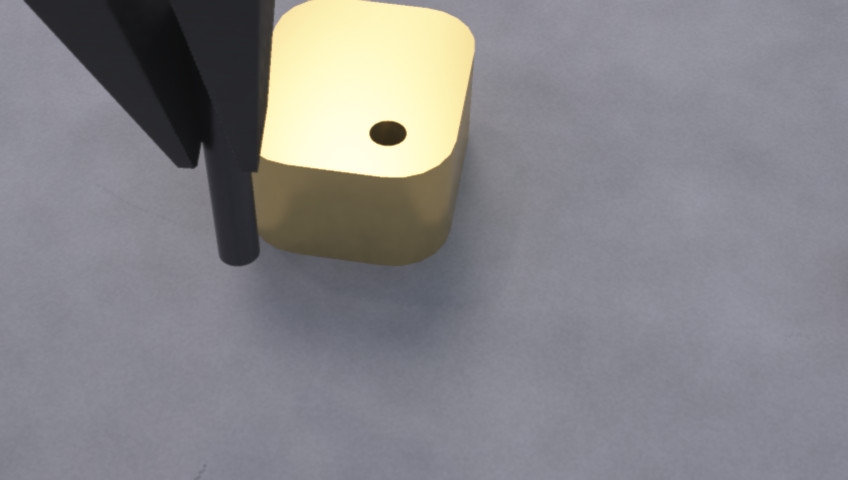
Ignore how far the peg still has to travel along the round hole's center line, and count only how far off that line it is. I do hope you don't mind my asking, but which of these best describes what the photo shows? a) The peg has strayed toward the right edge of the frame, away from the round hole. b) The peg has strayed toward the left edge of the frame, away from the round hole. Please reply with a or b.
b
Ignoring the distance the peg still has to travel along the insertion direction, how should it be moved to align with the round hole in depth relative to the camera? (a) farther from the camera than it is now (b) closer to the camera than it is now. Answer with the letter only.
a
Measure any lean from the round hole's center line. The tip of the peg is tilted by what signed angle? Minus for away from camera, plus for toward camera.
+4°
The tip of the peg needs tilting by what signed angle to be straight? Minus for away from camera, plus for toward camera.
-4°
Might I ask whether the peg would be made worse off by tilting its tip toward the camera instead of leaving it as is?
Yes
